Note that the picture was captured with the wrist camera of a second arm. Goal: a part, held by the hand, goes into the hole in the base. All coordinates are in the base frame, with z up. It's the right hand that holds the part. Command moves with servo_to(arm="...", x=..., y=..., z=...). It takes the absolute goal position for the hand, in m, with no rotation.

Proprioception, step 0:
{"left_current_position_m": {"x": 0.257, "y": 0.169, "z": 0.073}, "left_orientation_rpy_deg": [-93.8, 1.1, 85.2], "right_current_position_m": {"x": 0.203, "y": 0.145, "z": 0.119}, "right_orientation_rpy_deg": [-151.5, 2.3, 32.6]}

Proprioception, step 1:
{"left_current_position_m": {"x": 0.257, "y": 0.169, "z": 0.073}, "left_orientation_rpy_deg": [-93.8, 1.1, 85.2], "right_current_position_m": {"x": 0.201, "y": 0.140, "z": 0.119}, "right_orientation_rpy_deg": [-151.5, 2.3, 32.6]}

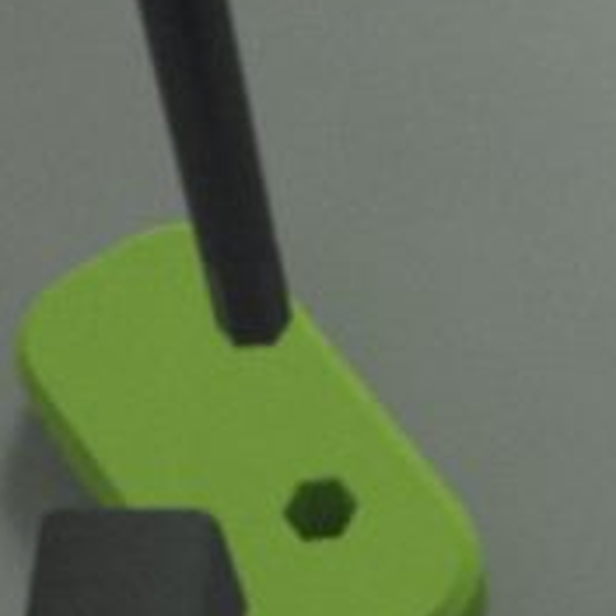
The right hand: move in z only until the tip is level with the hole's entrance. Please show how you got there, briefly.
Now at {"x": 0.201, "y": 0.140, "z": 0.119}
Move by {"x": 0.000, "y": 0.000, "z": -0.029}
x: 0.201 + 0.000 = 0.201
y: 0.140 + 0.000 = 0.140
z: 0.119 - 0.029 = 0.090
=> servo_to(arm="right", x=0.201, y=0.140, z=0.090)
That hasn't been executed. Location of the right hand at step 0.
{"x": 0.203, "y": 0.145, "z": 0.119}
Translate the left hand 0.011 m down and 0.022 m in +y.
servo_to(arm="left", x=0.257, y=0.191, z=0.062)
